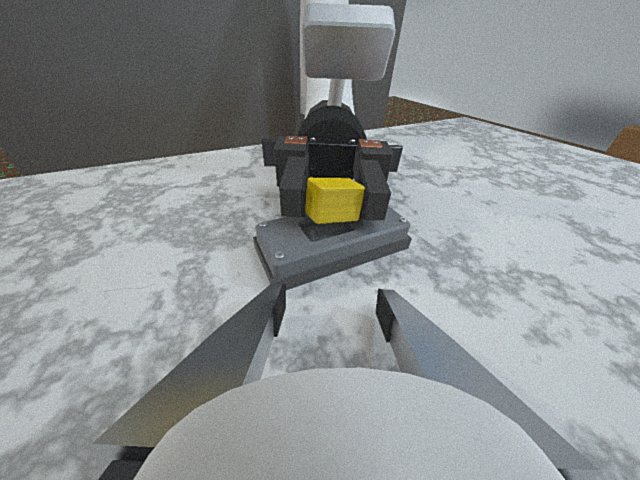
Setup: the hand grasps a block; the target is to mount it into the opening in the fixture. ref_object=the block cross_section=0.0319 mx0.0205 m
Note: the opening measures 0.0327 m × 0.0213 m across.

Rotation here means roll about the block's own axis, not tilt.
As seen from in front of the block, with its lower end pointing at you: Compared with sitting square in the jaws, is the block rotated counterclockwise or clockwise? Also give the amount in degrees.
Clockwise, 27.2°
